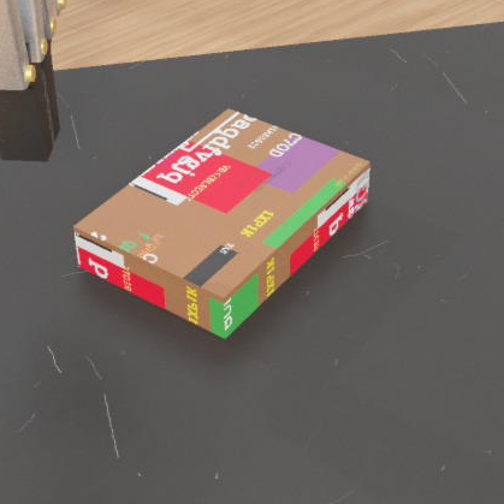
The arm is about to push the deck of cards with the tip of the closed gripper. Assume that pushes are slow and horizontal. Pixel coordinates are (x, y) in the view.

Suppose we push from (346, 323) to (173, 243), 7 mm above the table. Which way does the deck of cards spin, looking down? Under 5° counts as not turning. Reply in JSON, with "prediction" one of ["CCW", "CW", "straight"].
{"prediction": "CW"}
